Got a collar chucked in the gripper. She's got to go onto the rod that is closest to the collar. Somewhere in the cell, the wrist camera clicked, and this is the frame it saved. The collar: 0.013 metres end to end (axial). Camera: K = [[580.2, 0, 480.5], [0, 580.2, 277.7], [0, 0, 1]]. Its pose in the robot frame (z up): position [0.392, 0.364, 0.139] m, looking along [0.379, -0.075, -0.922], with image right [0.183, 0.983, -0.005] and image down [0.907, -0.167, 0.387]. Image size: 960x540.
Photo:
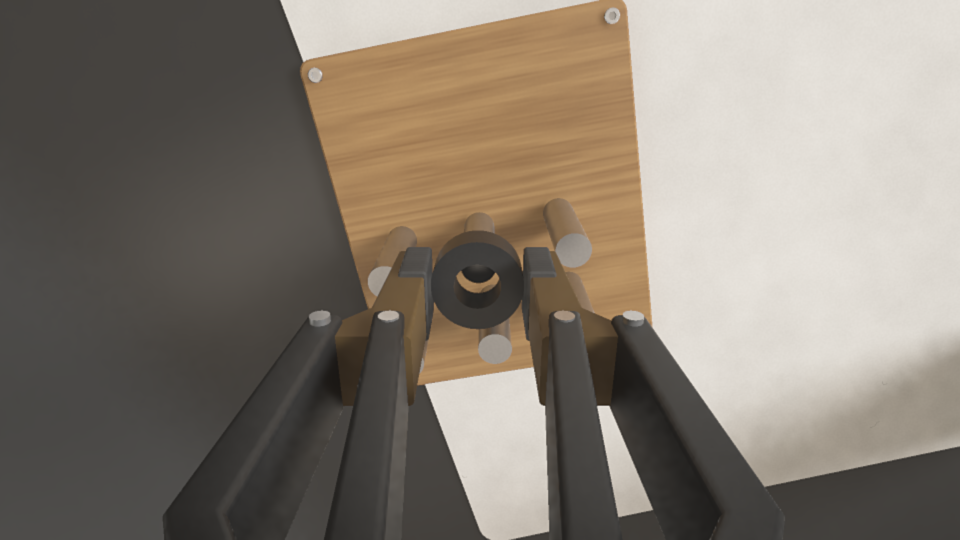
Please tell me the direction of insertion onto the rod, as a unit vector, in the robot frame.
[0.00, 0.00, -1.00]

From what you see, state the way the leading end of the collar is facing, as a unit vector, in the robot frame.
[0.04, 0.00, -1.00]

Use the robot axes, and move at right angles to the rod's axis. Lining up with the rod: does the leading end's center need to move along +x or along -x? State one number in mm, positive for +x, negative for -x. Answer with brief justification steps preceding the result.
Move right ≈ 0.1 mm, along [0.21, 0.98, 0.00]
Move farther from the camera ≈ 0.5 mm, along [0.98, -0.21, 0.00]
x: 0.1 × 0.21 + 0.5 × 0.98 = 0.5 mm
Answer: +0.5
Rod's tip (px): (478, 266)
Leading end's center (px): (478, 272)
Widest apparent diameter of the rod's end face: 36 px
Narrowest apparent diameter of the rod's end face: 33 px
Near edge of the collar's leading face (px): (479, 230)
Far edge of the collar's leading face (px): (477, 312)
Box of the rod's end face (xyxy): [460, 250, 496, 283]
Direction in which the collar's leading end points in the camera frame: [0.01, -0.35, 0.94]
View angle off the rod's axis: 22 degrees

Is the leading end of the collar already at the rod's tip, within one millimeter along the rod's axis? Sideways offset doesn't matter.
No
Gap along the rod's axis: 5.6 mm
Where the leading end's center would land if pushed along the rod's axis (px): (478, 265)
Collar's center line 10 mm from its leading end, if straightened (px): (477, 285)
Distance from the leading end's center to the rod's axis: 0.5 mm
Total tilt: 2 degrees
